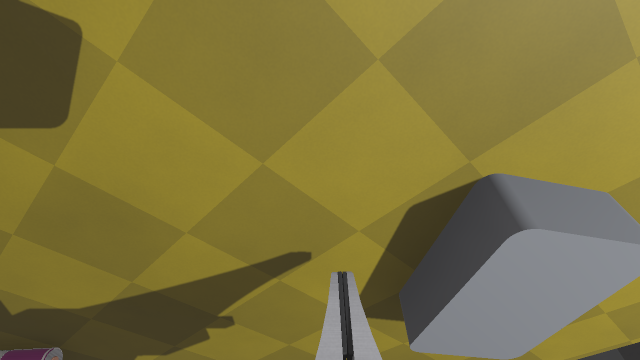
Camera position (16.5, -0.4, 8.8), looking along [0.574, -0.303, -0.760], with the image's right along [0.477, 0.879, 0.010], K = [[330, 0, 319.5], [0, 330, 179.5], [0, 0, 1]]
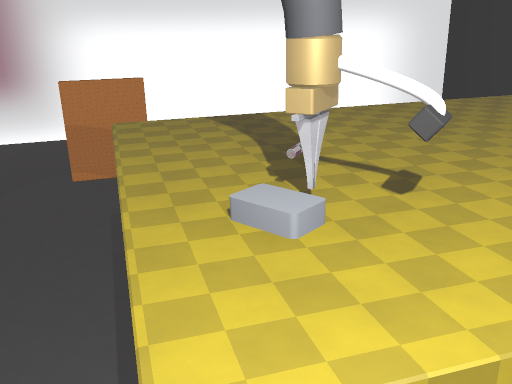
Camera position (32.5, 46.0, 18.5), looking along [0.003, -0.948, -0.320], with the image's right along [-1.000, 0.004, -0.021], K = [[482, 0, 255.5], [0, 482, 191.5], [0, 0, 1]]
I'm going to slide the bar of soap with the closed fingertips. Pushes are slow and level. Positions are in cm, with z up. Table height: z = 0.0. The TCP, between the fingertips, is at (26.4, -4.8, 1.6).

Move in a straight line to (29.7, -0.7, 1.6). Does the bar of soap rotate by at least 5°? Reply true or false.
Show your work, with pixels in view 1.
The push goes from (341, 275) to (470, 287).
In view 1, it goes mostly right.
The center of mass is at (502, 280). Projected to the push's height, it's at (506, 288).
The push's line passes through the center of mass.
Pushing right, through the center of mass, slides it with almost no turn.
Answer: false

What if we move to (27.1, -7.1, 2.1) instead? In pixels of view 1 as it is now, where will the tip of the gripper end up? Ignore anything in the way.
(298, 310)
